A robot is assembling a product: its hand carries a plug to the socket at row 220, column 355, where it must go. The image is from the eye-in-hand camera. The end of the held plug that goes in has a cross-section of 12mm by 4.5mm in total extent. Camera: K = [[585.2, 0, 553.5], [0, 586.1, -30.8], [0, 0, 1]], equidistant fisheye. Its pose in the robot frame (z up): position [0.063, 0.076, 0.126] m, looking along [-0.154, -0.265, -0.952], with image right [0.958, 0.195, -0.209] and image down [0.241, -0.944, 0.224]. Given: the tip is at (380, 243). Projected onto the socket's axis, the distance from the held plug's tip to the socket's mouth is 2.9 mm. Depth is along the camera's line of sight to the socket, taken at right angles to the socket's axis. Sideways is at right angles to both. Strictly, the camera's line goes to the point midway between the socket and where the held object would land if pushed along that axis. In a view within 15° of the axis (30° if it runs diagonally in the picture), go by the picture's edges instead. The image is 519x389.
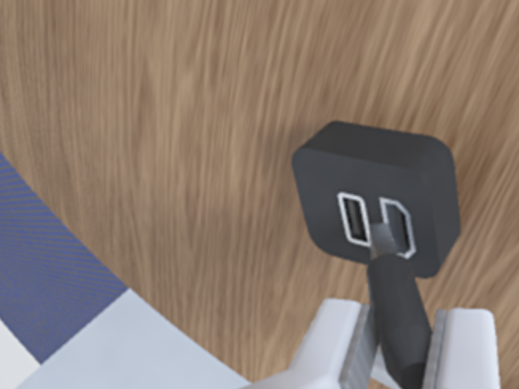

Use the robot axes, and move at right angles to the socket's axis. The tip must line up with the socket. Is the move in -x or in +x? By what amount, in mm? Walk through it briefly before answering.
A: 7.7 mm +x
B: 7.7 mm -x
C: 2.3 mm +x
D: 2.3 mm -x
Move right ≈ -7.5 mm, along [0.91, -0.42, 0.00]
Move away from the camera ≈ 2.2 mm, along [-0.42, -0.91, 0.00]
x: -7.5 × 0.91 + 2.2 × -0.42 = -7.7 mm
So: B
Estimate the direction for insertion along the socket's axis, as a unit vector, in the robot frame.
[0.00, 0.00, -1.00]
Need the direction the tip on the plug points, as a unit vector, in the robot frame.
[-0.57, -0.06, -0.82]
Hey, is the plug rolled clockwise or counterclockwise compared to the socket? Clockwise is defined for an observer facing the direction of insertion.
clockwise
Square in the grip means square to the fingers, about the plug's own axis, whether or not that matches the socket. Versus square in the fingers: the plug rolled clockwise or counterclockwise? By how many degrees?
clockwise, 8°
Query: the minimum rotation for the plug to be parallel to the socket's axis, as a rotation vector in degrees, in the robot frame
[4, -35, 0]
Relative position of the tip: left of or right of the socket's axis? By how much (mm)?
right, 7.5 mm
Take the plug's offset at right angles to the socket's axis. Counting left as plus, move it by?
7.5 mm
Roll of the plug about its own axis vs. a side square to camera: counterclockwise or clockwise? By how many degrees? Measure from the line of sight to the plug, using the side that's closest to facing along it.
clockwise, 7°
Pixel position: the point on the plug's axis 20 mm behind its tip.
(396, 309)
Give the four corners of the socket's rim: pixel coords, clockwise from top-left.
(341, 196), (360, 200), (368, 243), (351, 238)
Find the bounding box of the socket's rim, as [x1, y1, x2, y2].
[341, 196, 368, 243]
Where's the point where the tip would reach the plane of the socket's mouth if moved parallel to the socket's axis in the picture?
(385, 236)
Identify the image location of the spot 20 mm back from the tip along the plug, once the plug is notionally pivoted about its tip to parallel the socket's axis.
(335, 302)
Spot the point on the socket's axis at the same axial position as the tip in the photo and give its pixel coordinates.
(349, 227)
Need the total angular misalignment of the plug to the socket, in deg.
35°
